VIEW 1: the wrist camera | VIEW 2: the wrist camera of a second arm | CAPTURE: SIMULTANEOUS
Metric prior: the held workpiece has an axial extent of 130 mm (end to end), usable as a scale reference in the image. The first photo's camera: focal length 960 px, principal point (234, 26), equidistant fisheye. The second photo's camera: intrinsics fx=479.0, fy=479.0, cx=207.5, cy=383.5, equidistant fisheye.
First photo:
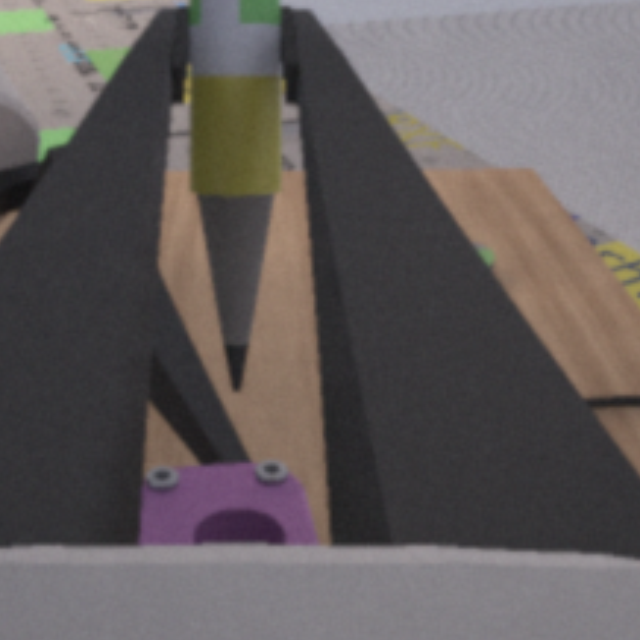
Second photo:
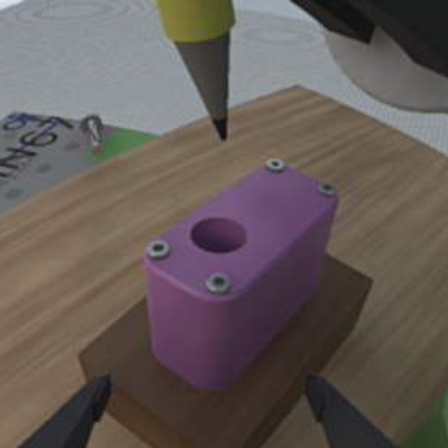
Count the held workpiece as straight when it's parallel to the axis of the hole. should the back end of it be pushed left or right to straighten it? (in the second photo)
right

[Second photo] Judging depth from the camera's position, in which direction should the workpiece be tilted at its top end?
Away from the camera's position

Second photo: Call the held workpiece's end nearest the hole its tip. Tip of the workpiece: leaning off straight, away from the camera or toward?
Away

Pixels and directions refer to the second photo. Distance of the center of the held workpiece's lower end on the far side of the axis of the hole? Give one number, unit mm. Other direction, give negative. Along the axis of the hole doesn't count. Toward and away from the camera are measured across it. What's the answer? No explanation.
-0.9

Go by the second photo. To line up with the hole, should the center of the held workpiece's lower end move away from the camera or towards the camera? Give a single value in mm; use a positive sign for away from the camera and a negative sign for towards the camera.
0.9
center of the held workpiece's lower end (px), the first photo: (236, 390)
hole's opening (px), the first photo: (239, 537)
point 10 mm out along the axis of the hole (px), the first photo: (239, 493)
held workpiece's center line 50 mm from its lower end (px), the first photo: (234, 58)
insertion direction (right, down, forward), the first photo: [0.00, 0.98, 0.22]
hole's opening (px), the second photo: (218, 234)
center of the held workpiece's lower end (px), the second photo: (223, 139)
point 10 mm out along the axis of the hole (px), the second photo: (220, 205)
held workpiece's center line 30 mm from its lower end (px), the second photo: (199, 27)
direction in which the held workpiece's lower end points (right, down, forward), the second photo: [0.17, 0.34, 0.92]
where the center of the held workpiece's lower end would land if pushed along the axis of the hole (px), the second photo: (217, 236)
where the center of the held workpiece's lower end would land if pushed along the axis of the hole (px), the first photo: (236, 534)

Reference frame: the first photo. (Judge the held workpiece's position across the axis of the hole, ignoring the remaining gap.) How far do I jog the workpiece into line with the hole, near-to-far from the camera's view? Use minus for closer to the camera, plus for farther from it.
-0.8 mm
